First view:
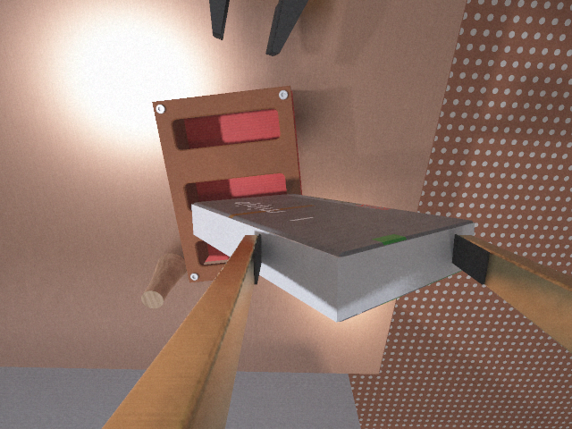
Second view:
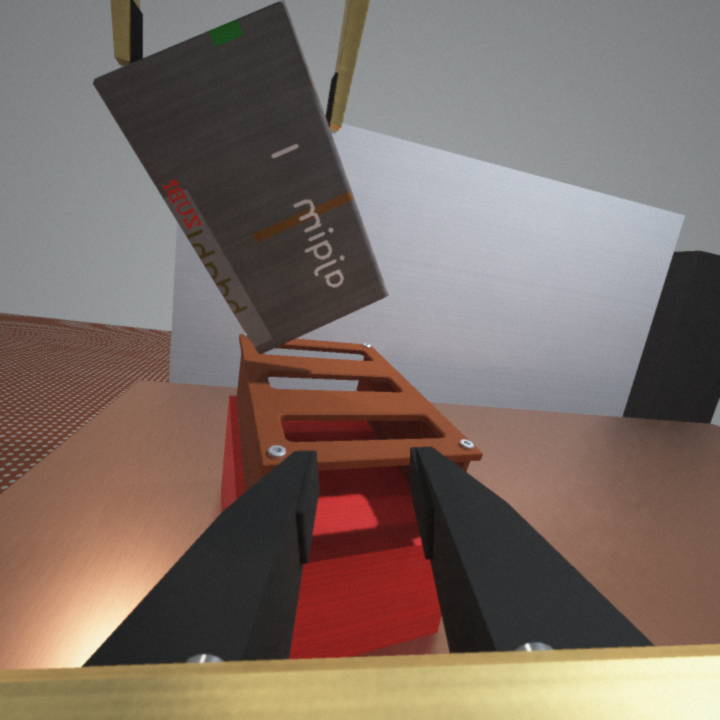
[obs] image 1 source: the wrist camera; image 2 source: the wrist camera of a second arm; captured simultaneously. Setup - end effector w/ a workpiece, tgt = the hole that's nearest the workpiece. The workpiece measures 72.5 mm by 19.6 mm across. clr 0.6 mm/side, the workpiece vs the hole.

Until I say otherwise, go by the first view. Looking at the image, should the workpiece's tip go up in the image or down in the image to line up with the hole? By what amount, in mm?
7.1 mm up
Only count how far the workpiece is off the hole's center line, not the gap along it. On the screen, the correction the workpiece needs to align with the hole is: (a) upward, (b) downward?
(a) upward
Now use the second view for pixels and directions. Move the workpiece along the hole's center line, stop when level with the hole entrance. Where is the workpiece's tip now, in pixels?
(311, 373)
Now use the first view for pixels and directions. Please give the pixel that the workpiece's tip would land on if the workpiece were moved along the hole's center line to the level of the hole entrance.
(254, 202)
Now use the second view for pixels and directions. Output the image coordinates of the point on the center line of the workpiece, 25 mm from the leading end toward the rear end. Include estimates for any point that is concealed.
(301, 276)
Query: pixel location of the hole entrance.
(337, 381)
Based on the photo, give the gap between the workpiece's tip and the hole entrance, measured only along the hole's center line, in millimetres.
31.6
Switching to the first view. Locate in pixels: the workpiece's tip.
(249, 212)
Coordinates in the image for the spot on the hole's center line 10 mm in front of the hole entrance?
(233, 195)
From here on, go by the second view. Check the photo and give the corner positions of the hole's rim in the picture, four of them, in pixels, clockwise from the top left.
(266, 370), (389, 376), (404, 391), (271, 387)
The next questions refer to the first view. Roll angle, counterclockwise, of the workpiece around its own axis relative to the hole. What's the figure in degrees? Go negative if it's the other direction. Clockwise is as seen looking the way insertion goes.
-7
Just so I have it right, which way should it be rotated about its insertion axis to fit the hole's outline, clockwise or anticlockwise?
Anticlockwise
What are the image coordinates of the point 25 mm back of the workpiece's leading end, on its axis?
(269, 218)
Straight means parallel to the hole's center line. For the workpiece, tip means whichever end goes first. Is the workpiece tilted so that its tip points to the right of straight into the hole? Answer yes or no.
no
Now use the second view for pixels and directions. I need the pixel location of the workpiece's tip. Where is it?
(321, 319)
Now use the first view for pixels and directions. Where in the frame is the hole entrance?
(235, 192)
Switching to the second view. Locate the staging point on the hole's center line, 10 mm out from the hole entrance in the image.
(340, 364)
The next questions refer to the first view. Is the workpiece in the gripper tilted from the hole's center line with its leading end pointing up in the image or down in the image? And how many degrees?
4° down
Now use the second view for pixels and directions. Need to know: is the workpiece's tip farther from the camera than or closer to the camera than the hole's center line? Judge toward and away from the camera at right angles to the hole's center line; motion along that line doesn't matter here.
Farther
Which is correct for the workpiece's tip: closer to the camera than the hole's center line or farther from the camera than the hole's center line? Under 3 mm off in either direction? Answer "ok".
Farther
